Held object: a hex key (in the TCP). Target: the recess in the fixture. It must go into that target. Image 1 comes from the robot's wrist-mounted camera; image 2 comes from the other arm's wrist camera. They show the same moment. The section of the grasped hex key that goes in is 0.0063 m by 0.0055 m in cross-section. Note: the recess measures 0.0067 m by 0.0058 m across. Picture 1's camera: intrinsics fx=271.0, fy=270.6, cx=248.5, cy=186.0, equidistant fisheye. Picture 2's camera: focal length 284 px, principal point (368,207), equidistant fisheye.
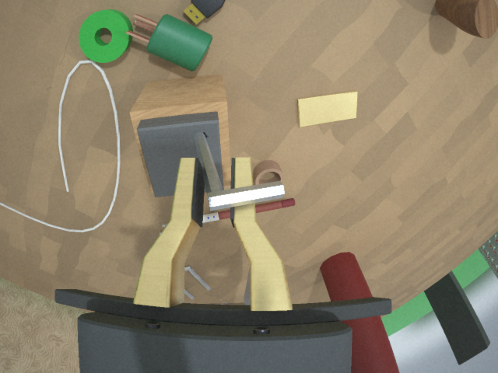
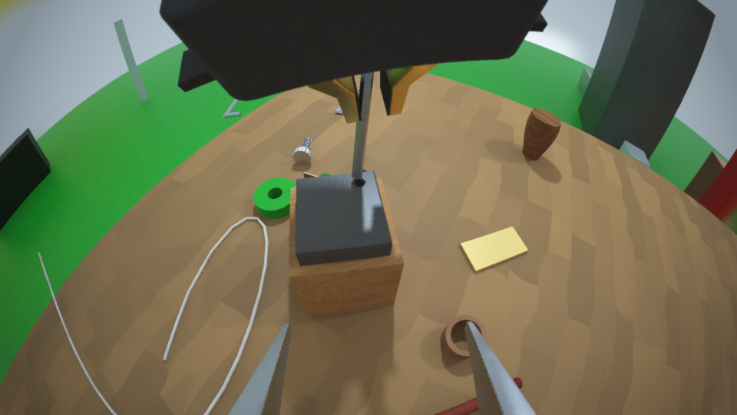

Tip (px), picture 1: (199,136)
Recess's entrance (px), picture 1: (201,137)
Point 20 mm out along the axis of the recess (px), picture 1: (201,156)
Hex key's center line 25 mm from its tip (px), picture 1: (204,153)
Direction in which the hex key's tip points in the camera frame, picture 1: [-0.25, -0.50, 0.83]
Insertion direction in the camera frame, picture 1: [-0.14, -0.63, 0.76]
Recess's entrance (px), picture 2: (359,182)
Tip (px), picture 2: (356,177)
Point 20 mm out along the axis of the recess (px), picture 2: (359,155)
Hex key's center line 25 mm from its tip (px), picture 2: (360,138)
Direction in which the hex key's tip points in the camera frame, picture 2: [-0.10, 0.77, 0.63]
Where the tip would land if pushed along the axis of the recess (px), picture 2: (357,179)
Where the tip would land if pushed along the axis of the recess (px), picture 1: (199,134)
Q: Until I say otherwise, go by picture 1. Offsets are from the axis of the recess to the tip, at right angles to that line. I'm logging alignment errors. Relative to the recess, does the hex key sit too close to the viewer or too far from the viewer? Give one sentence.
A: It sits too close to the viewer.
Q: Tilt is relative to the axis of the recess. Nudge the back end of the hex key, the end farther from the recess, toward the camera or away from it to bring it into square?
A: Away from it
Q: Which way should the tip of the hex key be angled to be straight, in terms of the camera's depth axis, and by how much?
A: Toward the camera, 10°
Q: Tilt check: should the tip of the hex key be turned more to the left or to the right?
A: right
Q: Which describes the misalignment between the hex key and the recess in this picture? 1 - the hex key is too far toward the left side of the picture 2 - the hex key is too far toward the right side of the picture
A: 1
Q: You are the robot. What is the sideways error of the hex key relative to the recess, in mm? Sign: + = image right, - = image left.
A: -1.3 mm
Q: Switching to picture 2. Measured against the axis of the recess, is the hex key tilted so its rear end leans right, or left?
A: Right
